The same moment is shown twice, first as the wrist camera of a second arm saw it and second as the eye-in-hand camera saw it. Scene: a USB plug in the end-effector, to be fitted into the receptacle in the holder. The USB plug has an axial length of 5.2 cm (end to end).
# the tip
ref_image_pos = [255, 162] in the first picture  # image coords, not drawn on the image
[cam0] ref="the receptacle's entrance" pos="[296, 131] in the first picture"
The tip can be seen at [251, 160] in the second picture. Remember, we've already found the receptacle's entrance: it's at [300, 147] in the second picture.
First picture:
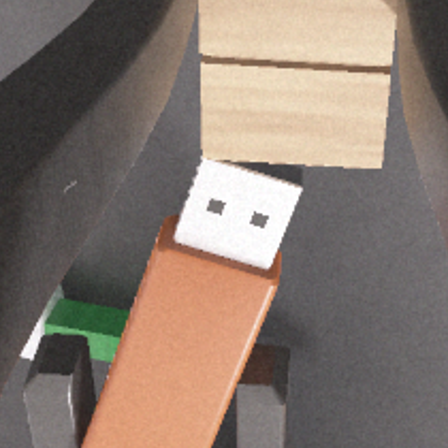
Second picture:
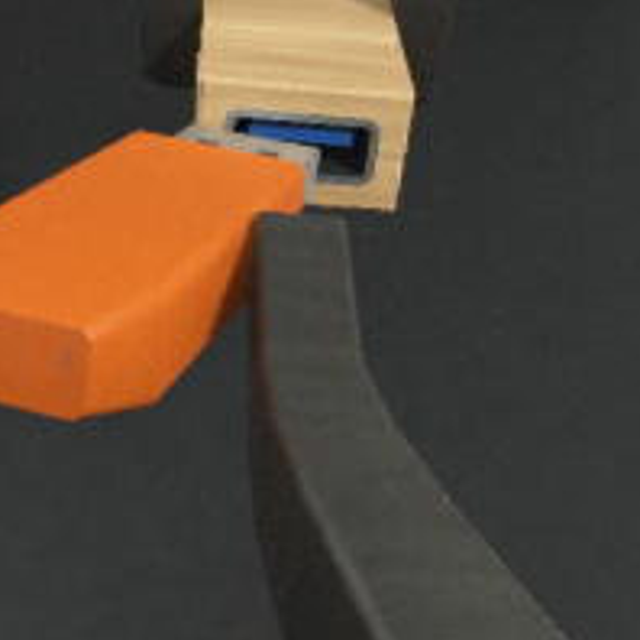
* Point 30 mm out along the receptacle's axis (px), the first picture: [289, 312]
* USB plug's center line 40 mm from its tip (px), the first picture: [152, 424]
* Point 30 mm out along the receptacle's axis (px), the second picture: [316, 324]
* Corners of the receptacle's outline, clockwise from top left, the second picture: [234, 115], [372, 127], [364, 178], [229, 166]
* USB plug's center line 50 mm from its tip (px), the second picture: [17, 342]
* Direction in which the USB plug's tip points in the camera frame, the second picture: [0.28, -0.28, 0.92]
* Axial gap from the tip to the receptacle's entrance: 4.6 mm
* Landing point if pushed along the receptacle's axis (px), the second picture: [251, 138]
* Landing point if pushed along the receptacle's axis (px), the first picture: [255, 131]
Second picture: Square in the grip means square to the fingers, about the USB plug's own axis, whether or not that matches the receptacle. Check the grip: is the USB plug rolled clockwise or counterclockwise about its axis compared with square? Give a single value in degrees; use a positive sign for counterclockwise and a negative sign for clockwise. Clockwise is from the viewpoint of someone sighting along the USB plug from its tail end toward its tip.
-2
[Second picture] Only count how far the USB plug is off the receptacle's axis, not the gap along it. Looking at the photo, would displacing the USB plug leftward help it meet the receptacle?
No
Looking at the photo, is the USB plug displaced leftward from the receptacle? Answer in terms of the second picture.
Yes
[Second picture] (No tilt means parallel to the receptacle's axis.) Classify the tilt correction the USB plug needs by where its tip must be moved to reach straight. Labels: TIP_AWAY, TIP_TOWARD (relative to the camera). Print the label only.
TIP_TOWARD
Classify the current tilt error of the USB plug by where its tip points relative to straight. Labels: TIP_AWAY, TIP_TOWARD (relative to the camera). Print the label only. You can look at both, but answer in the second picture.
TIP_AWAY
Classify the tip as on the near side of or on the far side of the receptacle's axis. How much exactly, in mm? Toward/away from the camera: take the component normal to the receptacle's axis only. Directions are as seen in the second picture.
Near side, 1.2 mm
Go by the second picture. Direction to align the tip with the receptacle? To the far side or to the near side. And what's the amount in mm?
Far side, 1.2 mm
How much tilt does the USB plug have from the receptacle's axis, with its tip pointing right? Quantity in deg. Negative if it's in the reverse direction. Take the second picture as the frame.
15
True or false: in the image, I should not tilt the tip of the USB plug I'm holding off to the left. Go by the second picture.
False
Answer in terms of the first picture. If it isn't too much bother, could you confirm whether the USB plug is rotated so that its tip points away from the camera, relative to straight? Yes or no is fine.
Yes
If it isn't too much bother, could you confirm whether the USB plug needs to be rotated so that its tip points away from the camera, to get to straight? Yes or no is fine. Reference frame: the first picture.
No
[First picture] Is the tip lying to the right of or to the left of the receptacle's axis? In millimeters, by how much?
Left, 4.6 mm
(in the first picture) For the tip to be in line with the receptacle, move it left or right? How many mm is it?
Right, 4.6 mm
